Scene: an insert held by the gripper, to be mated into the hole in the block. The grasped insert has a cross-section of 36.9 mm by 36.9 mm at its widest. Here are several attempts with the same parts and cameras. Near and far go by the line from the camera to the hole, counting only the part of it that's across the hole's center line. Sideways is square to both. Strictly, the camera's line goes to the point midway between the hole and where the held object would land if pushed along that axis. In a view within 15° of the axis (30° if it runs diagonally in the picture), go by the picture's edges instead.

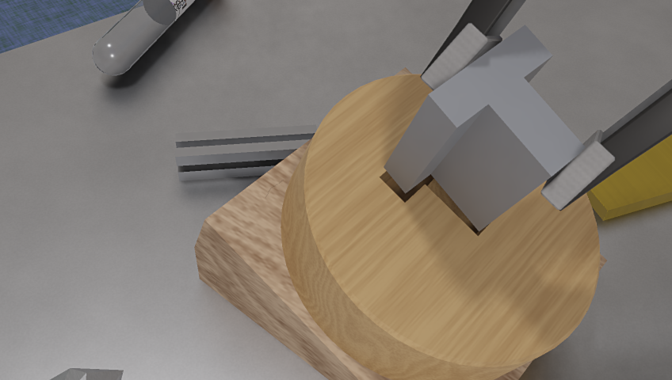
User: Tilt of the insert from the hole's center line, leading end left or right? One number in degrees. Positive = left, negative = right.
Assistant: 0

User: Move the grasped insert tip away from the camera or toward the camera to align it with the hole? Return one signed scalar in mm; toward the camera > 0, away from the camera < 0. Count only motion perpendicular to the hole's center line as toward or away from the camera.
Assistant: 0.1

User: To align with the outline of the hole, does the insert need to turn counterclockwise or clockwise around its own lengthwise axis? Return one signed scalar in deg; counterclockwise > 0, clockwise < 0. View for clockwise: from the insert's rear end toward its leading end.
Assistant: 6

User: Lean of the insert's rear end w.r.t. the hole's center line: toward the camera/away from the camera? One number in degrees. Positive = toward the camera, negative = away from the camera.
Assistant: 15

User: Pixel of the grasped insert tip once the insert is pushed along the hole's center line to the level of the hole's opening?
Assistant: (450, 186)

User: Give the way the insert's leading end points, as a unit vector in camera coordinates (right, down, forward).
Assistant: [-0.15, 0.30, 0.94]

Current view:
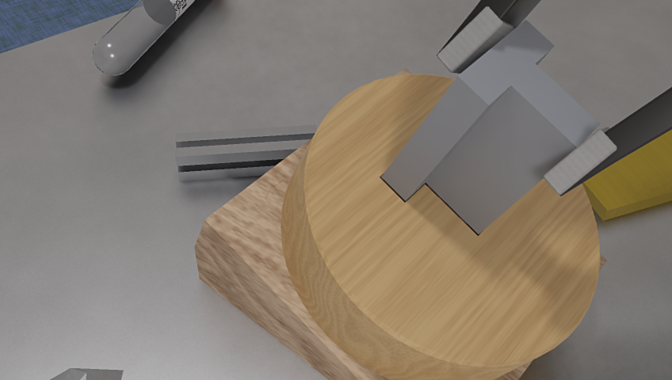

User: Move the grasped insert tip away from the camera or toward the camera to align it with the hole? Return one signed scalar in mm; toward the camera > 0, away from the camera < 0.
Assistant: 0.2

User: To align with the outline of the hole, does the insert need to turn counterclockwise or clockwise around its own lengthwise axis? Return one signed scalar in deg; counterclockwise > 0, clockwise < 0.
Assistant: 0

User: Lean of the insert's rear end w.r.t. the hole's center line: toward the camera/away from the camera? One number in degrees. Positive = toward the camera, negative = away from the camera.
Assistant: 0

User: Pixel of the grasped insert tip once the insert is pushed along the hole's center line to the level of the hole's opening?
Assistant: (450, 186)

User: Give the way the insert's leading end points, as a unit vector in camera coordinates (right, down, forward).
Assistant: [-0.31, 0.45, 0.83]

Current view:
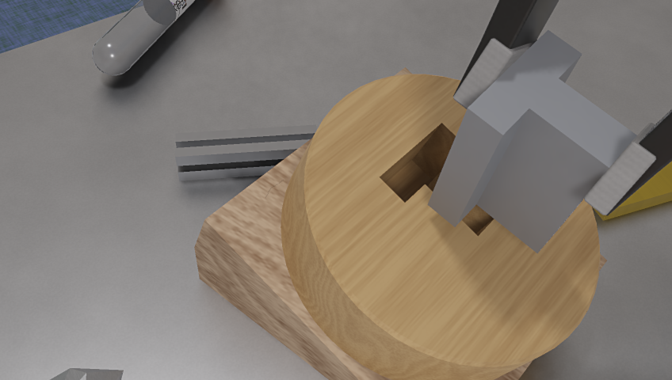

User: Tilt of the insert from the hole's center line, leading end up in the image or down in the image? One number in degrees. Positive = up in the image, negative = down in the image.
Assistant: -9

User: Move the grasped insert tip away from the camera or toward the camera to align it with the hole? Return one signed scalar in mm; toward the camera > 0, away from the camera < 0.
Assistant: 1.4

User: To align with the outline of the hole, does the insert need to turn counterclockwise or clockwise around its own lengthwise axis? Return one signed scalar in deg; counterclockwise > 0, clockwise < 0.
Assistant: 0

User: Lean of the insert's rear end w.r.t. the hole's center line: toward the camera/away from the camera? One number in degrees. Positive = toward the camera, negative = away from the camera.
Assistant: 11

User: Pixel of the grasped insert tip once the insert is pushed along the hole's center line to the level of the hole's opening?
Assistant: (487, 219)

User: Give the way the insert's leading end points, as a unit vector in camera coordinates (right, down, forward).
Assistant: [-0.07, 0.45, 0.89]

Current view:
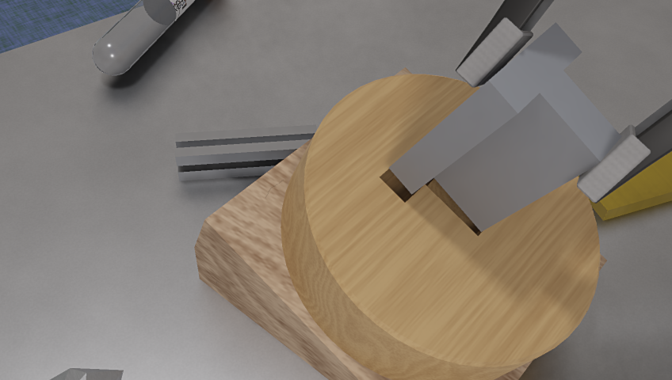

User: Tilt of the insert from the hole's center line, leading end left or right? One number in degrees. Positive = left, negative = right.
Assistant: 7

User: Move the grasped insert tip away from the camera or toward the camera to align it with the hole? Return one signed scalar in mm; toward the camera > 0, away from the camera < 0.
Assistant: -0.1

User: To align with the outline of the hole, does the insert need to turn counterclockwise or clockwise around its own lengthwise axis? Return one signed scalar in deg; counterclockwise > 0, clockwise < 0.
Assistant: 0

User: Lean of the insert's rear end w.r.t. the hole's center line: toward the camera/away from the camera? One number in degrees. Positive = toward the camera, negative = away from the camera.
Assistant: 0

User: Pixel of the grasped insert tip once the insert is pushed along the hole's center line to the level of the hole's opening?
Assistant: (450, 186)

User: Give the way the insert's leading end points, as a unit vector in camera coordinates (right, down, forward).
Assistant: [-0.40, 0.37, 0.84]

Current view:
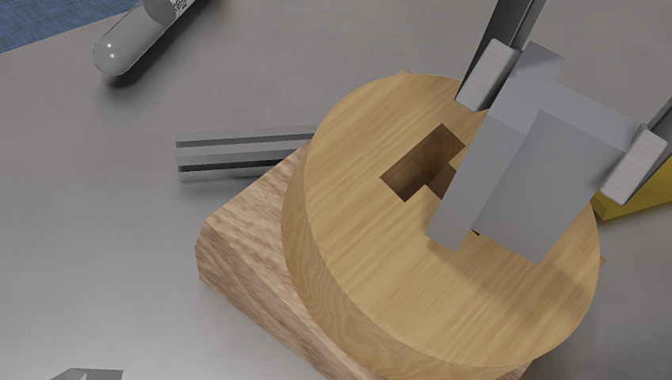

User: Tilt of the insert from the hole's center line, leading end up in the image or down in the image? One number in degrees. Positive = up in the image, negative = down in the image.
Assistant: -10

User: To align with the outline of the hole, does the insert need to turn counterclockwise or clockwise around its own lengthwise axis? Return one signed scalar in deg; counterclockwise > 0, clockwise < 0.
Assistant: -12

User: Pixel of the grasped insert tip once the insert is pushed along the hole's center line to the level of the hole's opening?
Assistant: (484, 232)

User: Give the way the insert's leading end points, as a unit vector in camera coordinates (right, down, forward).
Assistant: [-0.19, 0.59, 0.79]

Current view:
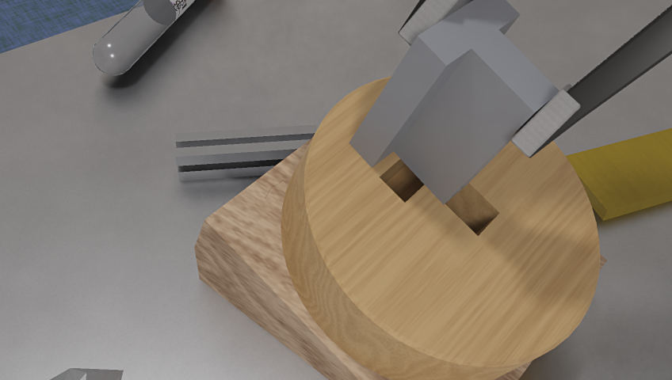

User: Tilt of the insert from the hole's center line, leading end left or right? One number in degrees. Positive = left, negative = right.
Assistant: 0

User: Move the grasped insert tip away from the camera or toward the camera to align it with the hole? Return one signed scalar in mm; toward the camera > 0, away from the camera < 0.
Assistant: 1.0

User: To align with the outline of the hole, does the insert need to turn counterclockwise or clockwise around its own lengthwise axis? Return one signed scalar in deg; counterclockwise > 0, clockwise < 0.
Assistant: 3

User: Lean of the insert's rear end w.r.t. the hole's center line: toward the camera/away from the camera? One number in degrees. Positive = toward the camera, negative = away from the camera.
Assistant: 0

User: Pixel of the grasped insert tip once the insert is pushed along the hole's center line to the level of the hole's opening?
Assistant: (418, 156)

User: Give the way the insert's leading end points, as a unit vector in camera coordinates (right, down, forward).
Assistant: [-0.32, 0.45, 0.83]

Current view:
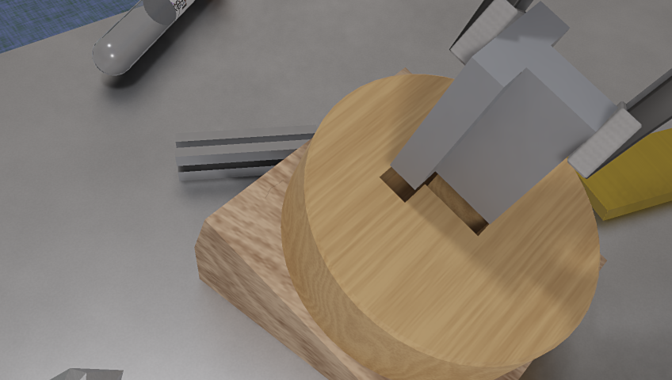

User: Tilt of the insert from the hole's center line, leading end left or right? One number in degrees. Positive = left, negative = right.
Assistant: 0

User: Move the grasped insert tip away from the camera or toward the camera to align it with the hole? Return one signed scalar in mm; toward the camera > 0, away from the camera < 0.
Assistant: 0.0

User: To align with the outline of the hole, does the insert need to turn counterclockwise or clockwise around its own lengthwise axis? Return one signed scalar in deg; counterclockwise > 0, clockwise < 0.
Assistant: 0

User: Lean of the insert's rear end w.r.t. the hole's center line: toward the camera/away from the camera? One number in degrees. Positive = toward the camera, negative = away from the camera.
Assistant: 0

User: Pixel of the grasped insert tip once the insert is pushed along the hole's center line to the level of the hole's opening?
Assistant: (450, 186)

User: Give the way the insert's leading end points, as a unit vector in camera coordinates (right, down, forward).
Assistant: [-0.32, 0.46, 0.83]

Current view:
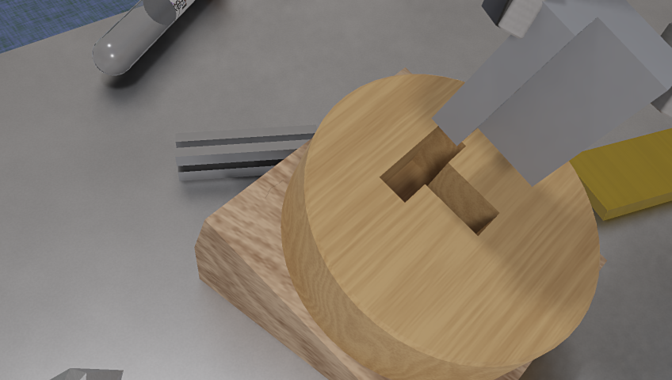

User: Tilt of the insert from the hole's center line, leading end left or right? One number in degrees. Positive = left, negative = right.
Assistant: 4

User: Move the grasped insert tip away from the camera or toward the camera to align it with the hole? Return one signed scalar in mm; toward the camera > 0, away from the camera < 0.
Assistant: 7.4

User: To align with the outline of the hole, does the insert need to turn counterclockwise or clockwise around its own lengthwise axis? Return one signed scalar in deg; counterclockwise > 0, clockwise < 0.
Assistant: 1

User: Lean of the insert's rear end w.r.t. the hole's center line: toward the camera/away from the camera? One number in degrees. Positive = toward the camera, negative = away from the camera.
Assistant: 0

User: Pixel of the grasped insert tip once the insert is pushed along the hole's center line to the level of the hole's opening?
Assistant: (463, 176)

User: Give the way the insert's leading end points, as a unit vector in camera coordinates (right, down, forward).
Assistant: [-0.36, 0.41, 0.84]
